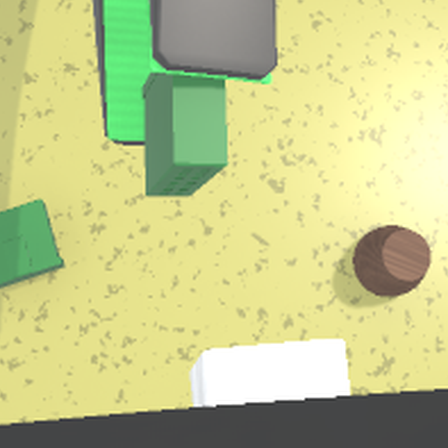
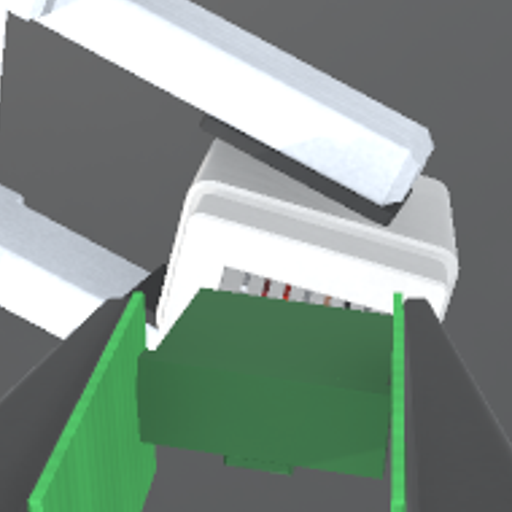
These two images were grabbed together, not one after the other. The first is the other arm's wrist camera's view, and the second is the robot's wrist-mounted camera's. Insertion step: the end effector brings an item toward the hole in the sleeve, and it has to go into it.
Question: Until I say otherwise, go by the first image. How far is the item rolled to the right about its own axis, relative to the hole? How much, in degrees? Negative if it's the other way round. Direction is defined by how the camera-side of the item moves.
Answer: +11
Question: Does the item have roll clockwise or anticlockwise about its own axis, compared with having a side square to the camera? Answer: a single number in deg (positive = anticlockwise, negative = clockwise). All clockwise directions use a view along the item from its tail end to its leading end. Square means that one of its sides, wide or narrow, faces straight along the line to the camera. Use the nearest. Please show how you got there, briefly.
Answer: Across its leading end, its midline runs from [158, 182] to [207, 183]
Square to the camera, that would run from [157, 183] to [208, 181]
So it's rolled about 14° anticlockwise
Answer: +14
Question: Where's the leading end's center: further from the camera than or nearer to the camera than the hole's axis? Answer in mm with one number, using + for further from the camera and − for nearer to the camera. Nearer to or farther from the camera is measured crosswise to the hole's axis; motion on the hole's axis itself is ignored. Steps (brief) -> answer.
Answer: The first image: leading end at [183, 182], hole at [256, 355]
The second image: leading end at [301, 336], hole at [301, 320]
Let g be the gap along the axis, d the offset away from the first image's camera, and s the offset to the right in the first image
s ≈ -8.2 mm
In the first image it looks 26.9 mm out along the axis: 1.0 g - 0.08 d = 26.9
In the second image it looks 0.3 mm across the axis (right is positive): 0.97 d - 0.22 s = 0.3
Solving: g = 26.8 mm, d = -1.6 mm
Answer: -1.6
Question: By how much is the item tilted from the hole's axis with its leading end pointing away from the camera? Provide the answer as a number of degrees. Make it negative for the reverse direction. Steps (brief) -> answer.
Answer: Leading end at [183, 182]
10 mm back along its center line: [181, 119]
If it were straight, that would be at [178, 122]
The difference has a component of 2.9 px nearer to the camera
At about 2.68 px/mm, that's 2.9 / 2.68 = 1.1 mm
Its tail end leans asin(1.1 / 10) = 6° that way, so its leading end points further from the camera
Answer: +6
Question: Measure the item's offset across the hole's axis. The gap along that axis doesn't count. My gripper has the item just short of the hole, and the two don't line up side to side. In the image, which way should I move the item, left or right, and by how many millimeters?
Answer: Right, 8.2 mm
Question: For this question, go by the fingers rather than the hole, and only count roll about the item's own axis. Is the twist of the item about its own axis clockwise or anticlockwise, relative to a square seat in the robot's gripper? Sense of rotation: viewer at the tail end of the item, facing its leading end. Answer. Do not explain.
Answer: Clockwise
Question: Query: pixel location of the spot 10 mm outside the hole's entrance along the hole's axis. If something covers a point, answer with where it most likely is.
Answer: [249, 288]
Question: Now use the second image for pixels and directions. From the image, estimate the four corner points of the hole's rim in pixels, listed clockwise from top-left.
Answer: [224, 265], [395, 314], [376, 373], [208, 325]
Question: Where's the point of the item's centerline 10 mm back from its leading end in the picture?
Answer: [281, 376]
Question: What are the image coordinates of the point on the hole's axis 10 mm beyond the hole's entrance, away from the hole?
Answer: [296, 351]
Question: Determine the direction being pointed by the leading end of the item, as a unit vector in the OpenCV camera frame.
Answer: [0.12, -0.39, 0.91]
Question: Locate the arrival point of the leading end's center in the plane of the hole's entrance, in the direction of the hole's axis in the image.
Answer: [315, 254]
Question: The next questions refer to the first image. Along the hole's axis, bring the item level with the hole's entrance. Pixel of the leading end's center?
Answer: [200, 360]
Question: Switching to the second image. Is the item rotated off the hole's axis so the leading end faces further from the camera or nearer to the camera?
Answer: Nearer
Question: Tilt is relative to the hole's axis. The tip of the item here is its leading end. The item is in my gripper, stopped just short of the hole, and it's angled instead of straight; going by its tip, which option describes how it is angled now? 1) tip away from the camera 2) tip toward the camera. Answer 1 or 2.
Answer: 2
